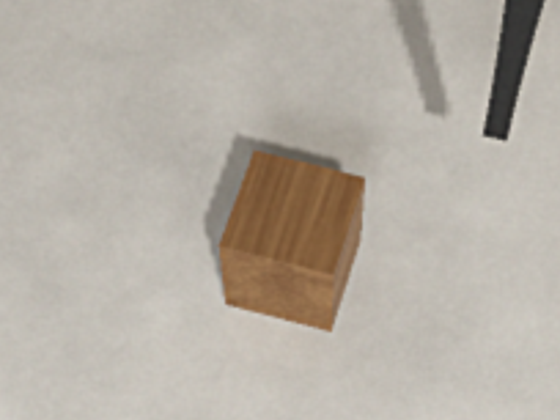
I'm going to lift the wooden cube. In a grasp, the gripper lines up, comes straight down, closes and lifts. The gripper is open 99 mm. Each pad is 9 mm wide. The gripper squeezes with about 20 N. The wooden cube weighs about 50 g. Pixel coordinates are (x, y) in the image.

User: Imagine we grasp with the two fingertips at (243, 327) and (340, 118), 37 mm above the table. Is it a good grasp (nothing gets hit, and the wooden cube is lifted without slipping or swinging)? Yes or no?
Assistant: Yes
